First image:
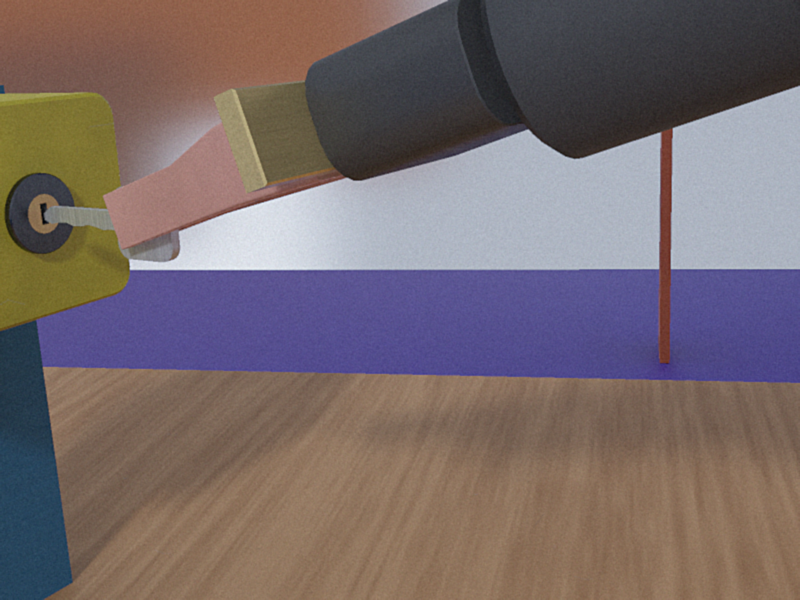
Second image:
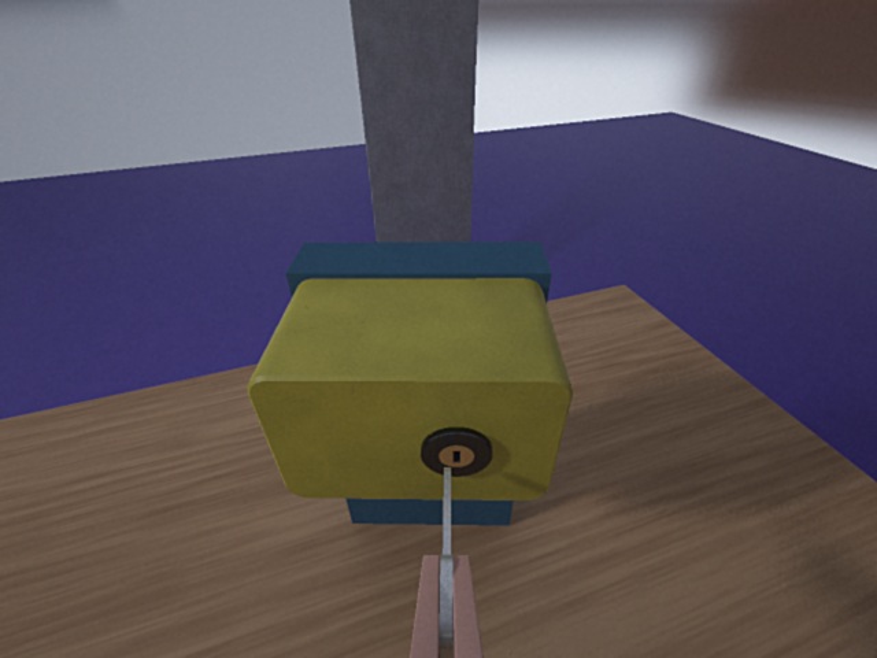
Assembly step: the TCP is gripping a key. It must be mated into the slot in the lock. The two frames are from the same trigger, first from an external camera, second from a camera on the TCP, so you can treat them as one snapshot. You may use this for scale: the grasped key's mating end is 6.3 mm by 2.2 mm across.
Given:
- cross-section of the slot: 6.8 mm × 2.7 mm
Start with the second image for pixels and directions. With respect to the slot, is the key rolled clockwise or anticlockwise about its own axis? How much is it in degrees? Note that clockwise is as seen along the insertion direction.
0 deg
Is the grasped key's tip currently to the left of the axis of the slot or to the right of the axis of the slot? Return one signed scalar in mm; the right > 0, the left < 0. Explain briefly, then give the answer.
Leading end at [447, 469], slot at [456, 456]
Gap along the axis ≈ 5.2 mm
Pushed straight in, it lands at [447, 456]
Its miss has a component of 9.1 px to the left
Scale that way ≈ 2.86 px/mm
Offset = 9.1 / 2.86 = 3.2 mm
Answer: -3.2
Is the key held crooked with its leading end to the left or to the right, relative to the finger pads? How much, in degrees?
1 deg right
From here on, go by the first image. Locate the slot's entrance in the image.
[44, 213]
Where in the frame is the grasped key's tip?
[47, 216]
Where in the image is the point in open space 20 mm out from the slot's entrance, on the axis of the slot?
[88, 217]
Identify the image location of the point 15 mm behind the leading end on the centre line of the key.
[81, 218]
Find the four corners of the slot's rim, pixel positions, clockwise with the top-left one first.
[39, 203], [46, 202], [49, 223], [42, 225]
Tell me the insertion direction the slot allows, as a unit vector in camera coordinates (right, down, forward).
[-0.85, -0.09, 0.52]
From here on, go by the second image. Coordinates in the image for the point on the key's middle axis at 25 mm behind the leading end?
[446, 543]
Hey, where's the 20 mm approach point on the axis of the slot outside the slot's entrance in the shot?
[457, 510]
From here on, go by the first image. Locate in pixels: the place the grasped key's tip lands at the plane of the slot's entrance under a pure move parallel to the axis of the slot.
[36, 215]
